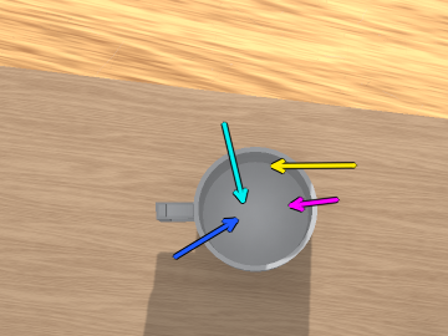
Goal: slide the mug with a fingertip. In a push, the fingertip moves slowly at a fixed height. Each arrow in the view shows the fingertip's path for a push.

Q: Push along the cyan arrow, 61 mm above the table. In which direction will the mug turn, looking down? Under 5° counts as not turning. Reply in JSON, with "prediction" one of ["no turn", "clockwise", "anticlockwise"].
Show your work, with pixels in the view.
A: The push goes from (224, 124) to (242, 200).
In the view, it goes mostly down.
The center of mass is at (247, 212).
The push's line passes through the center of mass.
Pushing down, through the center of mass, slides it with almost no turn.
Answer: {"prediction": "no turn"}
